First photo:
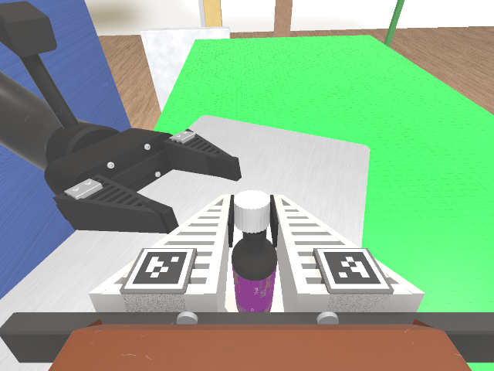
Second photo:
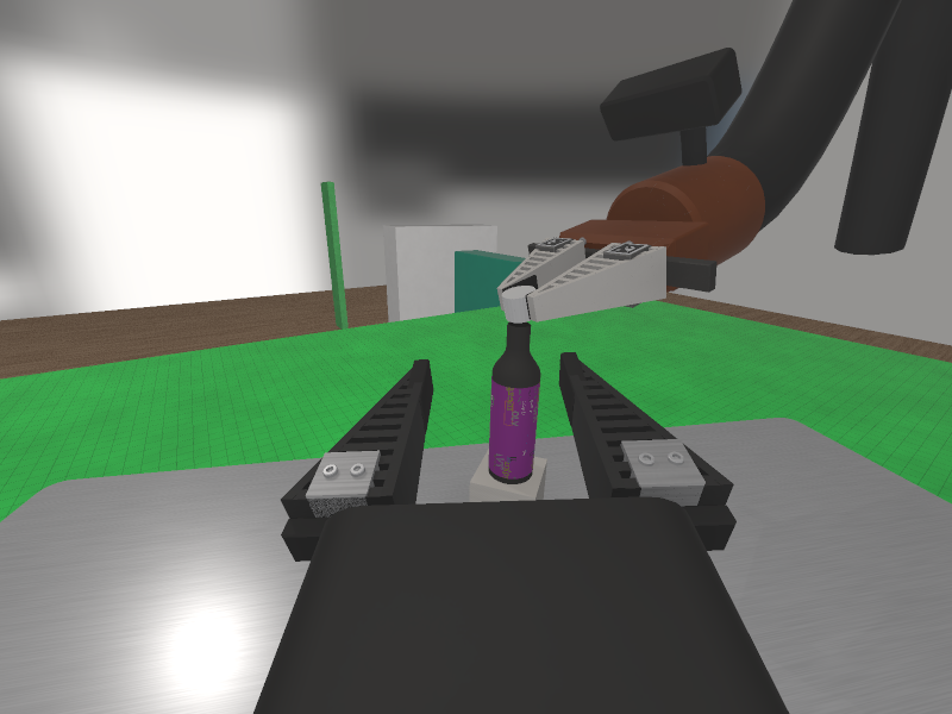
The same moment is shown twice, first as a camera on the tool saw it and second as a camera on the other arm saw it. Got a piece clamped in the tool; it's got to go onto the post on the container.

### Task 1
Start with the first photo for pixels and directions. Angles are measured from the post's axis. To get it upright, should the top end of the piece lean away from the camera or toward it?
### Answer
toward

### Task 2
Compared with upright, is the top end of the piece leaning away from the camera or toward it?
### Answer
away

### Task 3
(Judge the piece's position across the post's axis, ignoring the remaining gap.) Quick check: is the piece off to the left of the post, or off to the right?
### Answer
It's off to the left.

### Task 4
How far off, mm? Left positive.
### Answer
1.4 mm

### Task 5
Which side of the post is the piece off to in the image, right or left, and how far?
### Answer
Left, 1.4 mm
